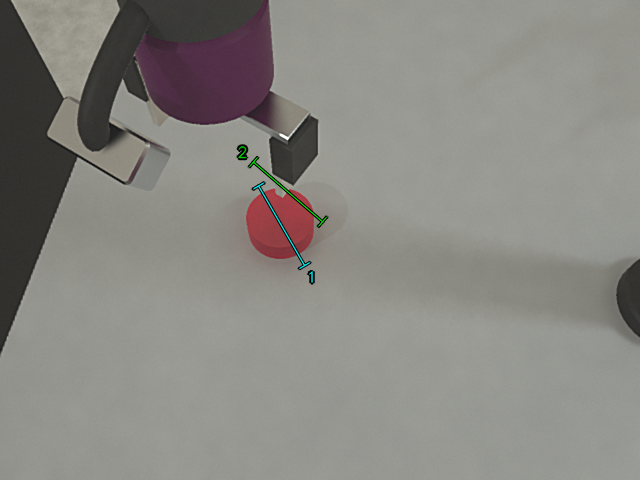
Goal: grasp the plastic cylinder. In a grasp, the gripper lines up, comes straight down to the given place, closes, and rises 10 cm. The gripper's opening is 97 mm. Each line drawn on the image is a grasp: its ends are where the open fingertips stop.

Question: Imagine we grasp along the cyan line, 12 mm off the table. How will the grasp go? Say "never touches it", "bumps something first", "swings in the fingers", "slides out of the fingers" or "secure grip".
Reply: secure grip
